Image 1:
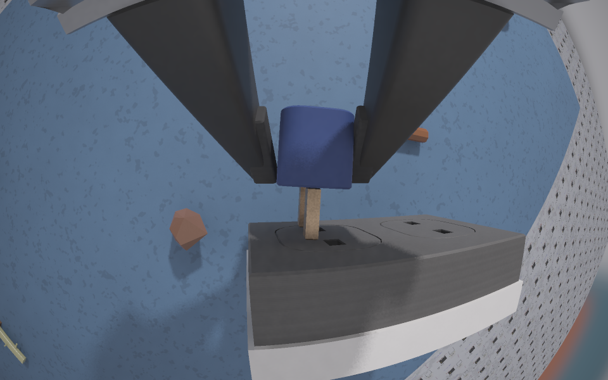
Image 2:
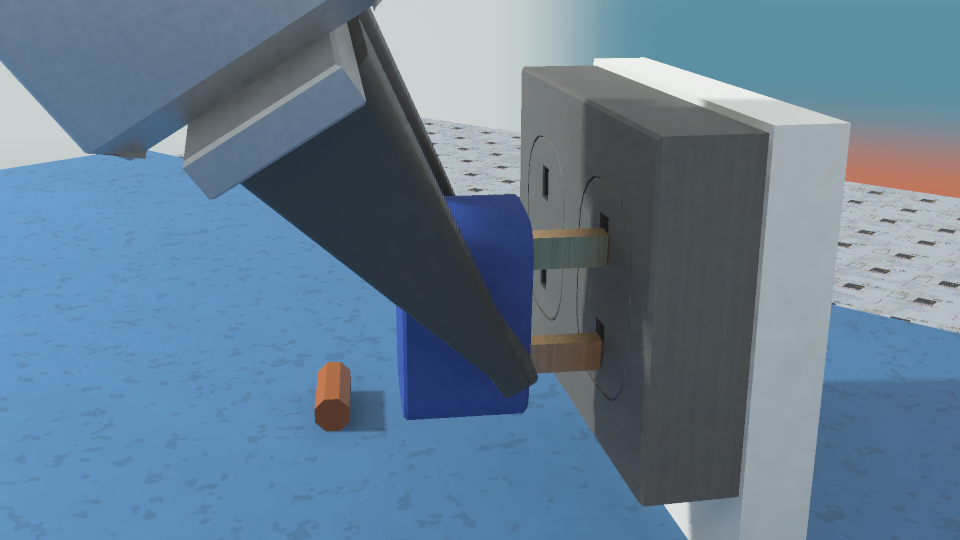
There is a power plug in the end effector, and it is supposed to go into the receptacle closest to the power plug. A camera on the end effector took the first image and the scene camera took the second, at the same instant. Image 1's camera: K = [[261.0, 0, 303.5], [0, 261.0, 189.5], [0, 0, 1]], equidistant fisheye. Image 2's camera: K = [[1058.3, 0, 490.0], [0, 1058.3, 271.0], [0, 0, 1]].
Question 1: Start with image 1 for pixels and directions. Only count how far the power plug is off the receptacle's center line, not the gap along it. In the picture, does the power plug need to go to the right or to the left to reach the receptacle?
It needs to go to the right.

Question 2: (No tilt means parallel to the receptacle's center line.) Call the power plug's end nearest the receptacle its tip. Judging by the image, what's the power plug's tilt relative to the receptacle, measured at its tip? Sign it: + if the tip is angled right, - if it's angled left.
-3°

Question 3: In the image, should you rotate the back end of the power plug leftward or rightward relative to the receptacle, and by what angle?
Leftward, 3°

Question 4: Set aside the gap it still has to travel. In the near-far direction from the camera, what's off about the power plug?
It's too near the camera.

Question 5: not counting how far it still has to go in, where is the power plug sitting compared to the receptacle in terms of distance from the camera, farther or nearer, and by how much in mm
nearer, 1.5 mm
